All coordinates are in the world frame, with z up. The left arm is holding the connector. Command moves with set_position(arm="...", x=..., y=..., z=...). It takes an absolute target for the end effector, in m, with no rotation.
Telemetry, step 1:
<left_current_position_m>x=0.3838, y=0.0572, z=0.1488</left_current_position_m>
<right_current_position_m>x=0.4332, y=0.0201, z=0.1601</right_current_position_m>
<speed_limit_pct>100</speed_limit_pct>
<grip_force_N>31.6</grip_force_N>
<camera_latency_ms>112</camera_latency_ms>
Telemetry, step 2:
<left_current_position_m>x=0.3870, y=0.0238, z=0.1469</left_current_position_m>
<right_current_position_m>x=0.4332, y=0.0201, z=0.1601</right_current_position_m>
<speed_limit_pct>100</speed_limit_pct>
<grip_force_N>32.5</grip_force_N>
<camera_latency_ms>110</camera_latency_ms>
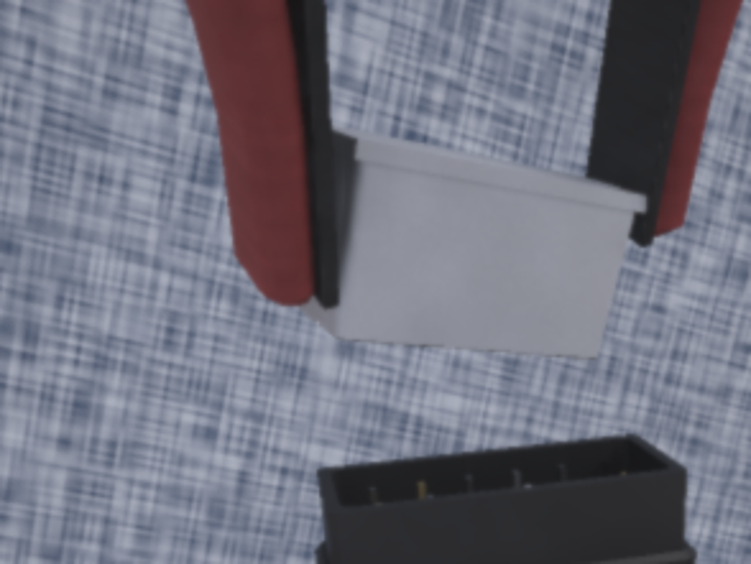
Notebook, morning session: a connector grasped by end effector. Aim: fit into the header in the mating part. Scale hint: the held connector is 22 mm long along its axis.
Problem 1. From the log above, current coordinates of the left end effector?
x=0.3870, y=0.0238, z=0.1469
